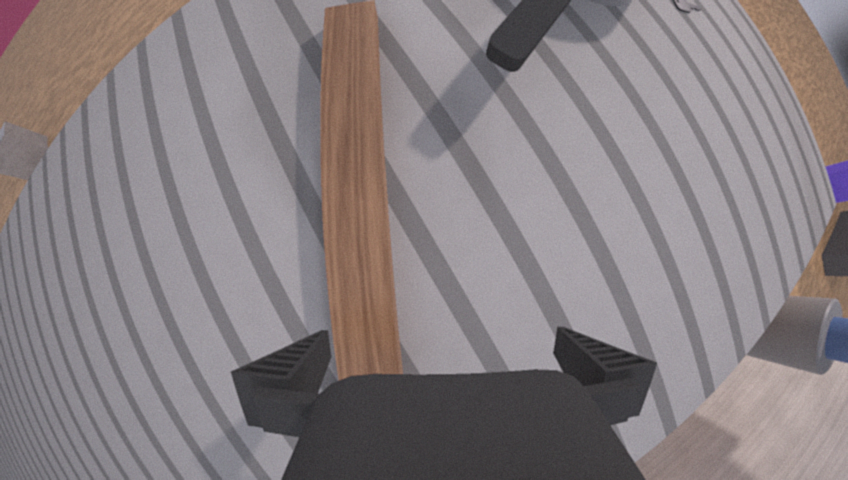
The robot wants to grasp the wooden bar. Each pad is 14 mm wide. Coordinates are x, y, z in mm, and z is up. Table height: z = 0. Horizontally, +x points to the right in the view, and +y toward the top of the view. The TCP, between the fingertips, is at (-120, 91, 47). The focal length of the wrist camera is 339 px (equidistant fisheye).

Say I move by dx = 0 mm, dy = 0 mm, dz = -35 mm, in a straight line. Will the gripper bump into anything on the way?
Yes.
